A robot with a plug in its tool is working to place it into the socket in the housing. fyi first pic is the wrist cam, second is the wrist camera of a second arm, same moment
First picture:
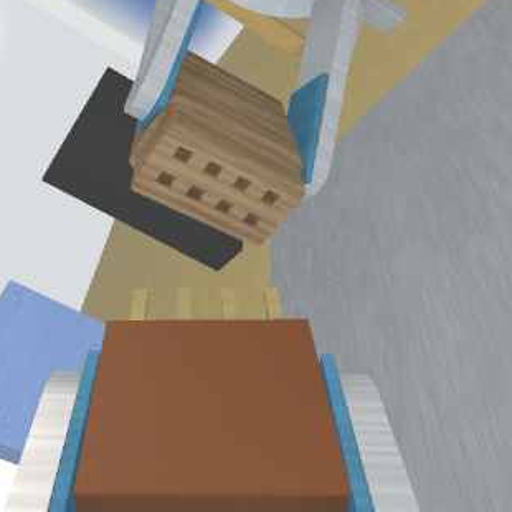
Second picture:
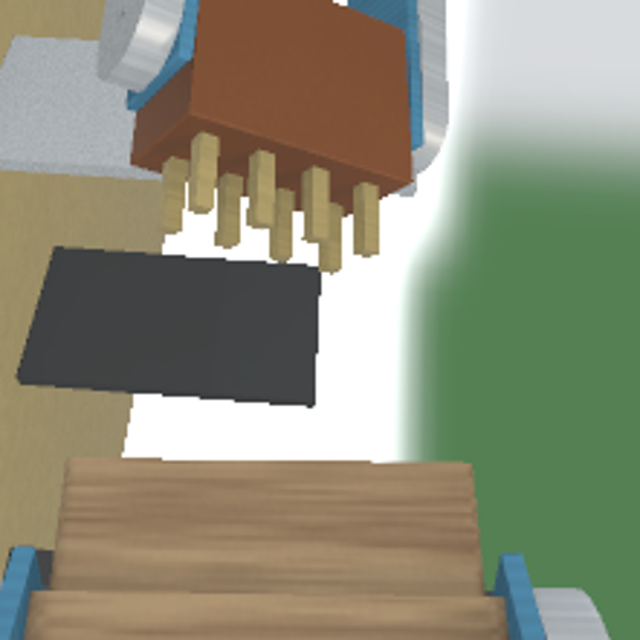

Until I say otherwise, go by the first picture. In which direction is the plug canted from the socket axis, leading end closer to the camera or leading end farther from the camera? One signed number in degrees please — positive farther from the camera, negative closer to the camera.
2
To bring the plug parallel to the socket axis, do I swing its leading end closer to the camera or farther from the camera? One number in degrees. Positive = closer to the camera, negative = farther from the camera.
2
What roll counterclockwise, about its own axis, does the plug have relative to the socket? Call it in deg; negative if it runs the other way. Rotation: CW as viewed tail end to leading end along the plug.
32
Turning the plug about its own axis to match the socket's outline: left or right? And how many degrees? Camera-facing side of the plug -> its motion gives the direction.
right, 32 degrees
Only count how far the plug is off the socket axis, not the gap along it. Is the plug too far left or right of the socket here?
left
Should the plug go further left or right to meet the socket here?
right
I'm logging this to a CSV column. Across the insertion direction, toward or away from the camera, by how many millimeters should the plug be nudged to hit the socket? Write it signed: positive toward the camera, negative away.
6.1
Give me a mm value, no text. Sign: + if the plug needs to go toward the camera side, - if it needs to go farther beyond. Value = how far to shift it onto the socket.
6.1
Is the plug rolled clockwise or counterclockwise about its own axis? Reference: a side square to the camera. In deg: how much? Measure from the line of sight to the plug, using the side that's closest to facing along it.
clockwise, 1 degree
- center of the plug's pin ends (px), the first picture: (206, 308)
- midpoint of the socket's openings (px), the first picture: (218, 190)
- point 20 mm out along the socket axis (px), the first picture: (223, 253)
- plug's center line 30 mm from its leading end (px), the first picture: (210, 492)
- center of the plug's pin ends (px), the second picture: (270, 243)
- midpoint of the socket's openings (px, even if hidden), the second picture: (268, 476)
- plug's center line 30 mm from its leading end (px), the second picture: (277, 43)
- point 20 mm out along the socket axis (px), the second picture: (271, 283)
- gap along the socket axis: 27.8 mm
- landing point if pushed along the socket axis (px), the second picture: (267, 486)
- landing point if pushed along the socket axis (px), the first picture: (203, 210)
